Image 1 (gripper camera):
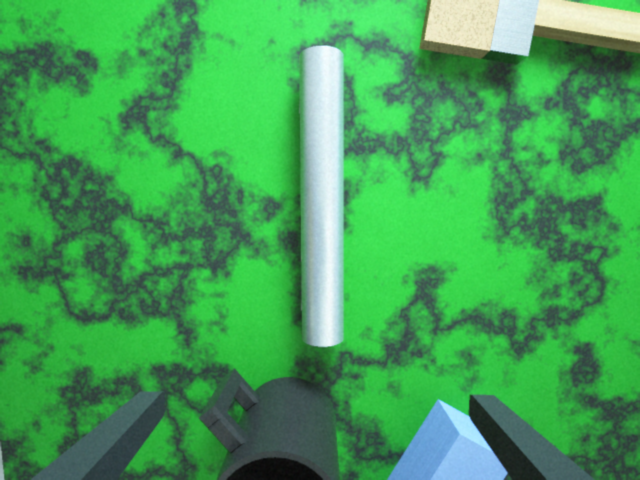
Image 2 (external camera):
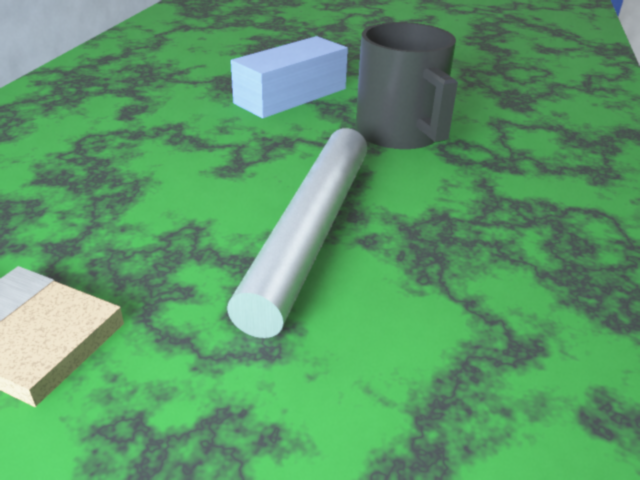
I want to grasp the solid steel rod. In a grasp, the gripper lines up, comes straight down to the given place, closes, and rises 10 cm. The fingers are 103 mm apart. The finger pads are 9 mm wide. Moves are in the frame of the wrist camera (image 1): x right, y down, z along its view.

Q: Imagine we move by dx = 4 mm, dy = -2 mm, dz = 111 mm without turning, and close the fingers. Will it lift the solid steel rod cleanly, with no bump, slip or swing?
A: No

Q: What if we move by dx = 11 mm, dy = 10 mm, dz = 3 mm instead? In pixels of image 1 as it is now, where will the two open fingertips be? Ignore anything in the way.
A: (199, 427) and (496, 430)
